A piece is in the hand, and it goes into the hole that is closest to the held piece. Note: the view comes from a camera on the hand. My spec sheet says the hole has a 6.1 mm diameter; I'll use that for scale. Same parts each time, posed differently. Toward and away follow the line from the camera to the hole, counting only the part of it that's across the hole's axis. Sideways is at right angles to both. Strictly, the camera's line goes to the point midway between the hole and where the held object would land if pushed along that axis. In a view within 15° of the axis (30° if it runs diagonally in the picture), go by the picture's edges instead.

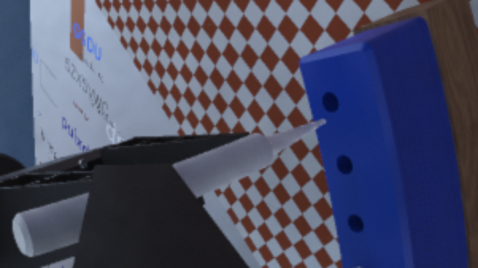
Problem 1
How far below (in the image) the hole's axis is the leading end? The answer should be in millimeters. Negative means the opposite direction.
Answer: 3.7
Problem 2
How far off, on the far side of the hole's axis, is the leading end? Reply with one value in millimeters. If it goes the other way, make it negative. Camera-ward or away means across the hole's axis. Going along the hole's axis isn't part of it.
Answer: -2.5
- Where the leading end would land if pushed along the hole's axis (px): (341, 111)
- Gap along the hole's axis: 7.8 mm

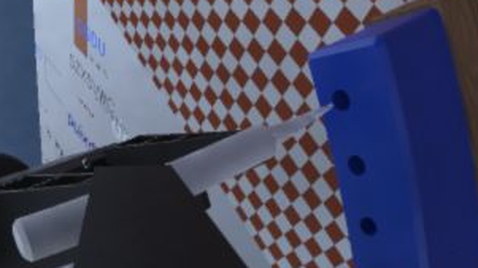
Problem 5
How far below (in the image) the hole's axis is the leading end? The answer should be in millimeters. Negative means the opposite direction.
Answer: 0.0
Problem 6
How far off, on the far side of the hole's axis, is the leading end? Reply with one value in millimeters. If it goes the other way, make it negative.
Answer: 0.0
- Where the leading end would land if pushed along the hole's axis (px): (340, 100)
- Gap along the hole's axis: 4.3 mm

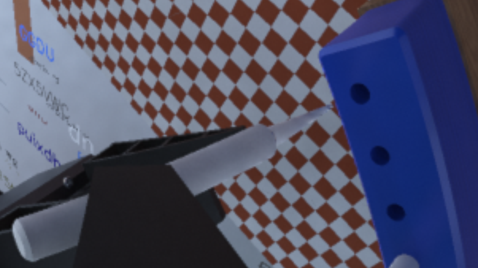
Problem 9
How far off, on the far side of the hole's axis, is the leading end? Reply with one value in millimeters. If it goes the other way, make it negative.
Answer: 4.9
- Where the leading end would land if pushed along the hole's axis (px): (341, 95)
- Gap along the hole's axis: 6.0 mm

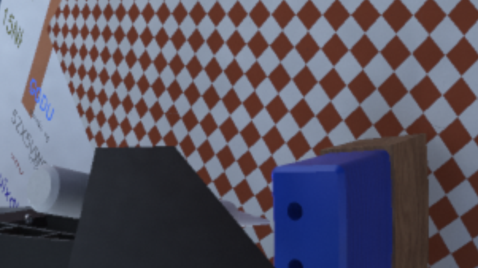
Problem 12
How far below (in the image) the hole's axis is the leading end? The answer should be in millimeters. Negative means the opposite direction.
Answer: 0.4
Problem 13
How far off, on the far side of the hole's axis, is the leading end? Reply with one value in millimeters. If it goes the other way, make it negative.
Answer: -1.0
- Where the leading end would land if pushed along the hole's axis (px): (297, 211)
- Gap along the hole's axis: 14.6 mm
